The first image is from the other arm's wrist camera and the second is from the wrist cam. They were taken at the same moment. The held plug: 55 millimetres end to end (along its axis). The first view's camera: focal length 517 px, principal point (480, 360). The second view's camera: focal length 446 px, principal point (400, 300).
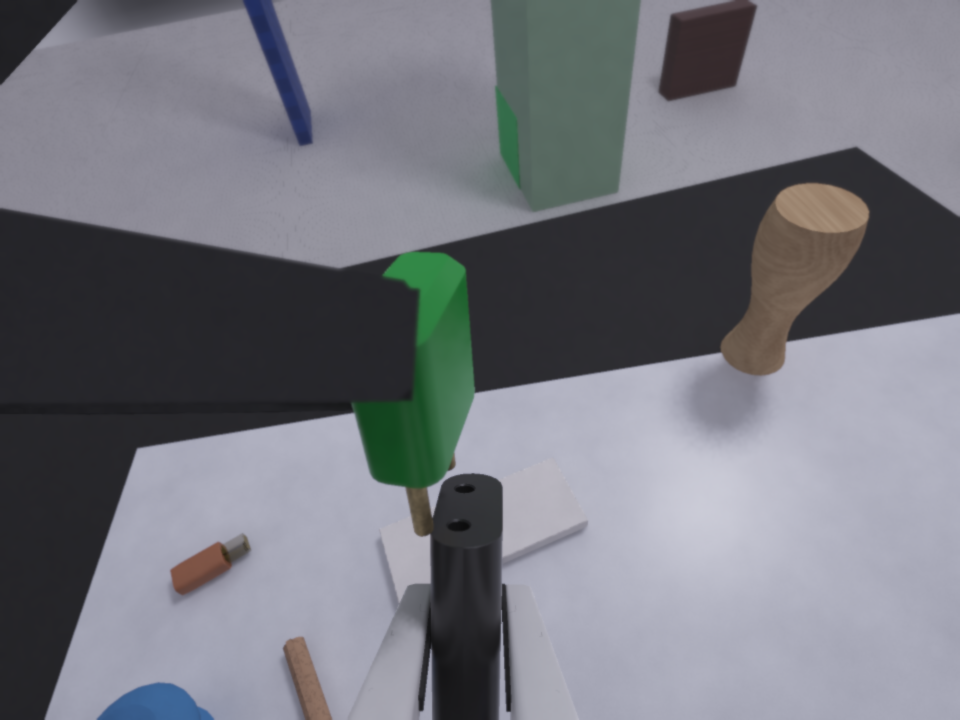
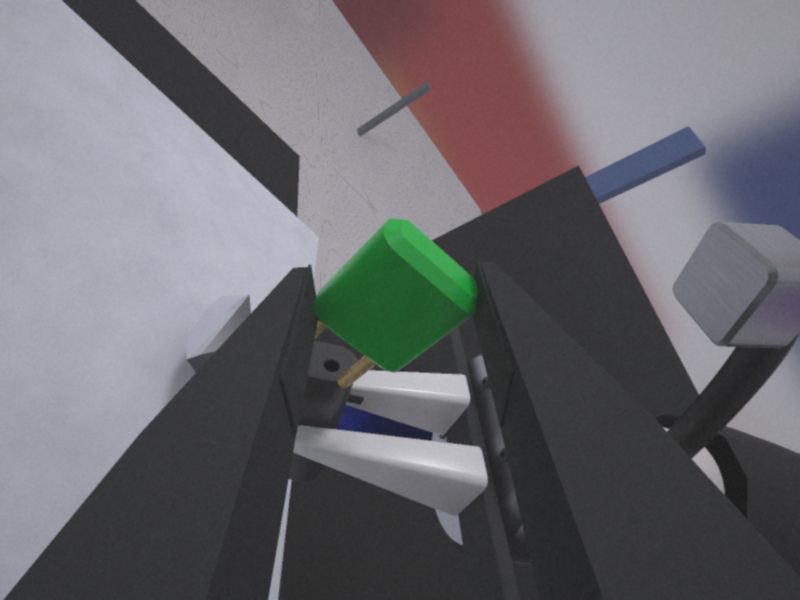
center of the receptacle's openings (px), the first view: (461, 505)
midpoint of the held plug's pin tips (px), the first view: (436, 496)
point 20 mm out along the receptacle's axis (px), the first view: (462, 427)
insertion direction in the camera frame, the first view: [-0.01, 0.98, 0.19]
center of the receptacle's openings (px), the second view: (303, 360)
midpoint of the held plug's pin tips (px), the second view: (318, 366)
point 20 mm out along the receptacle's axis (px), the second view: (313, 316)
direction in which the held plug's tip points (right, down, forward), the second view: [-0.66, 0.57, 0.50]
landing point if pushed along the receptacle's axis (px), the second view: (316, 375)
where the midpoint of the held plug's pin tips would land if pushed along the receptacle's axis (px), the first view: (436, 514)
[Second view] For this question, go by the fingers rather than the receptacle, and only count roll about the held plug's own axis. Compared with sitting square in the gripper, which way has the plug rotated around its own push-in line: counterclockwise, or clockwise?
It has rotated clockwise, by 13 degrees.
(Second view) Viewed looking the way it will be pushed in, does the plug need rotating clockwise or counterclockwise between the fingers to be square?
counterclockwise
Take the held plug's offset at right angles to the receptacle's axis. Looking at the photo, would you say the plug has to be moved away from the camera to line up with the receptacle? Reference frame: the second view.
Yes
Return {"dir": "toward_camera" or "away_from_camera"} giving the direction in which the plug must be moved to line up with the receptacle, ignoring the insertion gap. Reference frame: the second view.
{"dir": "away_from_camera"}
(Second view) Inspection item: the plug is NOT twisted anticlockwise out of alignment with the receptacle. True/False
True
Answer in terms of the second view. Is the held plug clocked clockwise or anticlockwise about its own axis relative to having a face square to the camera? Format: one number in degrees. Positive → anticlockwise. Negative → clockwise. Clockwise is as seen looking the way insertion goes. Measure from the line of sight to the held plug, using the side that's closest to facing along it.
18
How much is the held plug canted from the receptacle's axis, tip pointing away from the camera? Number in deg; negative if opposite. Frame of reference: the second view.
1
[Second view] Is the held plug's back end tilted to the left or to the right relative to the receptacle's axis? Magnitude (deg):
right, 24°
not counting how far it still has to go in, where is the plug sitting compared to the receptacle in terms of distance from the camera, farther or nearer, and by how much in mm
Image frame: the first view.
nearer, 4 mm
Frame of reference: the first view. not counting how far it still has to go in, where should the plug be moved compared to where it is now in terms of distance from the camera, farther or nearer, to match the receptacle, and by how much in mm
farther, 4 mm
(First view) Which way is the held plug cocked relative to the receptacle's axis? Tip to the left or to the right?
right
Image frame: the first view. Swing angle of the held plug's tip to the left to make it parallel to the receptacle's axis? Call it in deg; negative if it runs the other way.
5
